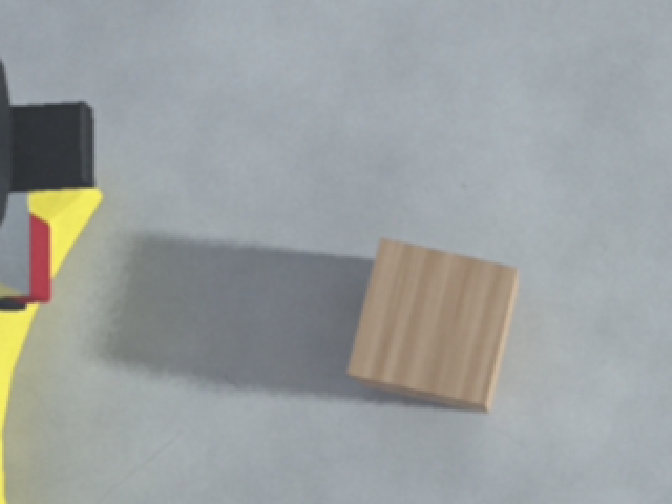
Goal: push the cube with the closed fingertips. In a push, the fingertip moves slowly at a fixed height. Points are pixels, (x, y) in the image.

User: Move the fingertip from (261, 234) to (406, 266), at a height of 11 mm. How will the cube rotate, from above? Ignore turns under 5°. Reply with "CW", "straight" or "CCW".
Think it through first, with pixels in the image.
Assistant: In the image, it goes mostly right.
The center of mass is at (436, 328). Projected to the push's height, it's at (438, 332).
The push's line passes above the center of mass.
Pushing right, above the center of mass, turns it clockwise.
Answer: CW
